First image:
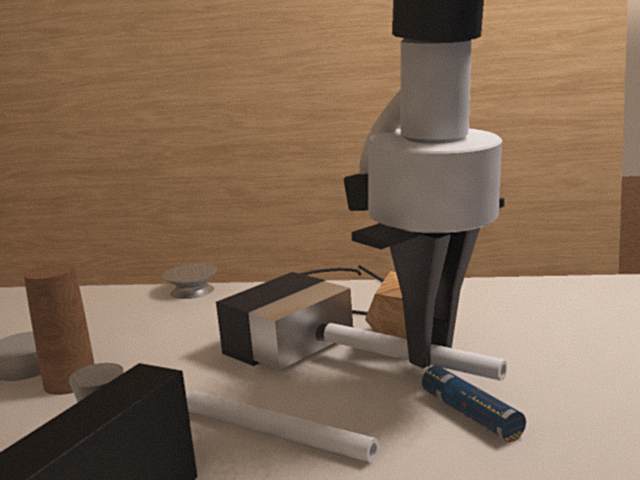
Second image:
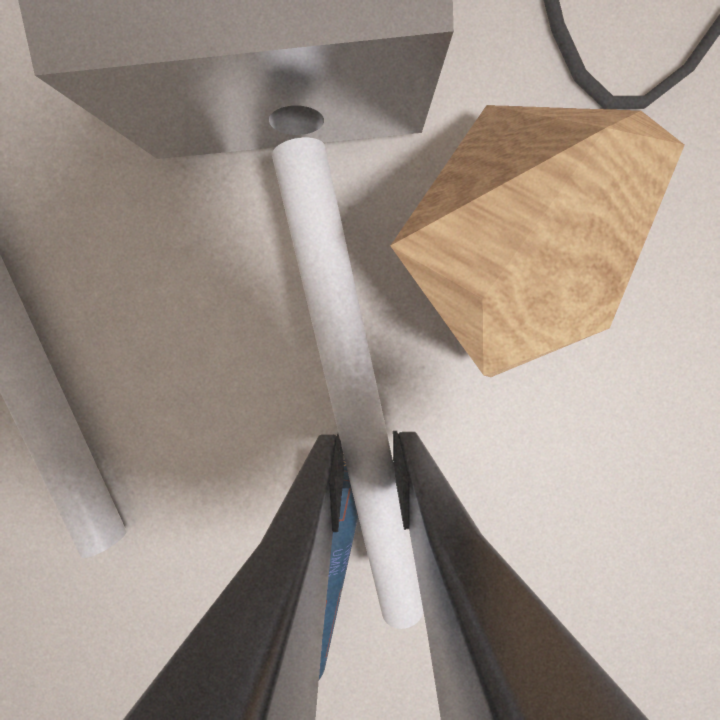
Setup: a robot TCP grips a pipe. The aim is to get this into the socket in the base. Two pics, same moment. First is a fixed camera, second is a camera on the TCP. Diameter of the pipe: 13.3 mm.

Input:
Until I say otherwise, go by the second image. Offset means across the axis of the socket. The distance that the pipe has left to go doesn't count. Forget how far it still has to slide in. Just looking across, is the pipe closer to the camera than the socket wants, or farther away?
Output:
closer
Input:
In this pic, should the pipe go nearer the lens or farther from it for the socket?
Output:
Farther
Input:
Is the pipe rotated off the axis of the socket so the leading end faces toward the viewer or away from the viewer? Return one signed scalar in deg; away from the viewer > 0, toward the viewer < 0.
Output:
+1.6
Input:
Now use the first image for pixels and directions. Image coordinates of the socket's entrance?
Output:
(322, 332)
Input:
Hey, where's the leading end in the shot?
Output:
(329, 332)
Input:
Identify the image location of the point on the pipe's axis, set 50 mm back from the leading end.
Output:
(389, 345)
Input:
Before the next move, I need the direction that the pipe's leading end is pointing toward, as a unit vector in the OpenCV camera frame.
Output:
[-0.79, -0.10, 0.60]
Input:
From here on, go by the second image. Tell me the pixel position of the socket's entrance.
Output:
(296, 121)
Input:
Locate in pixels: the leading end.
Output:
(298, 152)
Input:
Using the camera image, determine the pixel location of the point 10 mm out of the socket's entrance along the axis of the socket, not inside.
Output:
(301, 164)
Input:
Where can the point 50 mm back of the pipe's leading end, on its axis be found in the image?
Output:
(343, 348)
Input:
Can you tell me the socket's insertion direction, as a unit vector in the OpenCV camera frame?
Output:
[-0.09, -0.98, -0.17]
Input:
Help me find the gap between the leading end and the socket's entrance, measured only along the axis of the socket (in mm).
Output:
7.9 mm
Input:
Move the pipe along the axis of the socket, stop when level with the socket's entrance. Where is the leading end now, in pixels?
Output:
(295, 116)
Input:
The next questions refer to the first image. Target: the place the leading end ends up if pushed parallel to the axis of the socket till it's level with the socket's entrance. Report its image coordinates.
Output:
(321, 329)
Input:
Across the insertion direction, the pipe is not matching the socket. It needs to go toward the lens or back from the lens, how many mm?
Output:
Back from the lens, 1.1 mm.
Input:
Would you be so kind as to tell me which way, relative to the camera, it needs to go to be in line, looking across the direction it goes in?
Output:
Away from the camera
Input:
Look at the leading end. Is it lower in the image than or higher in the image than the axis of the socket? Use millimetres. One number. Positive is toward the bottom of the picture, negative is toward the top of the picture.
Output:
-1.8
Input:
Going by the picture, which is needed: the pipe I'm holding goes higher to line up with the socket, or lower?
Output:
lower
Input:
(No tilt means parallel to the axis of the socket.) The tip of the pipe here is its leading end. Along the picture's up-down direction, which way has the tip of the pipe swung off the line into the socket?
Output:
Downward
